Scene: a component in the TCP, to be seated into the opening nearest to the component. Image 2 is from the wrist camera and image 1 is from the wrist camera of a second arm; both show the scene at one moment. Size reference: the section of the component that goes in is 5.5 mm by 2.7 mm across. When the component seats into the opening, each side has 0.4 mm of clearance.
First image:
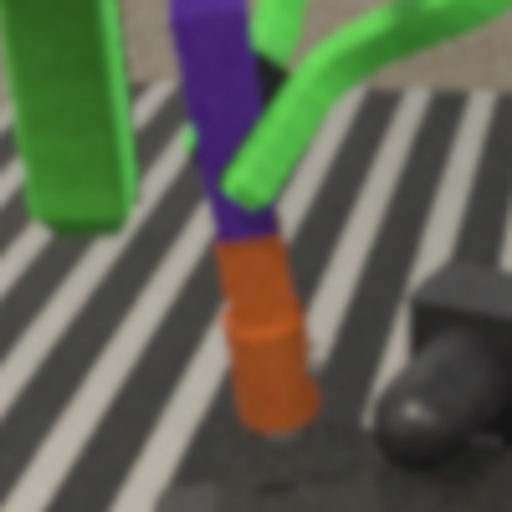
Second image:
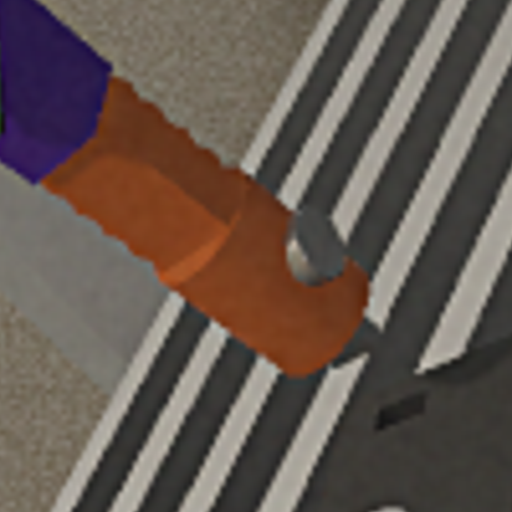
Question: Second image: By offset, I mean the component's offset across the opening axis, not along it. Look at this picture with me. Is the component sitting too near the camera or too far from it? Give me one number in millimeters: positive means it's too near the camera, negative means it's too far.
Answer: +1.7 mm

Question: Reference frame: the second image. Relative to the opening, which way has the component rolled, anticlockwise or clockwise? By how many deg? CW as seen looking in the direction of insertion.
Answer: Unclear from this view: probably between 18° clockwise and 25° anticlockwise. A closer look or another angle would help.

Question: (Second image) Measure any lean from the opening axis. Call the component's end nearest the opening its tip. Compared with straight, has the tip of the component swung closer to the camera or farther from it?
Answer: farther

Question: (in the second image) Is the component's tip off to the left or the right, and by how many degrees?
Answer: The right, 9°

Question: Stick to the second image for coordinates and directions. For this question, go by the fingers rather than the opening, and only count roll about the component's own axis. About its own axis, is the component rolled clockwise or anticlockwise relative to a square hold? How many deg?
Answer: Unclear from this view: probably between 39° clockwise and 3° anticlockwise. A closer look or another angle would help.
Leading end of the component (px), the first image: (284, 434)
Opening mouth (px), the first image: (277, 487)
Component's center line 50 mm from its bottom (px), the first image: (232, 140)
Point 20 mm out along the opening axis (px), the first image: (271, 375)
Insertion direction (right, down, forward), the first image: [0.02, 0.83, 0.56]
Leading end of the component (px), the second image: (358, 348)
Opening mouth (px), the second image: (400, 410)
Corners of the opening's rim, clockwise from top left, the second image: (378, 408), (428, 388), (423, 412), (373, 432)
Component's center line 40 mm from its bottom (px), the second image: (48, 107)
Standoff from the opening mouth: 10.1 mm
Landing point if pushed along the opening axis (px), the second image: (412, 412)
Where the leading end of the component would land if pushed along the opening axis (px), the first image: (287, 490)

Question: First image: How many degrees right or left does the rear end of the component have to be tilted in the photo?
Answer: 6° right.
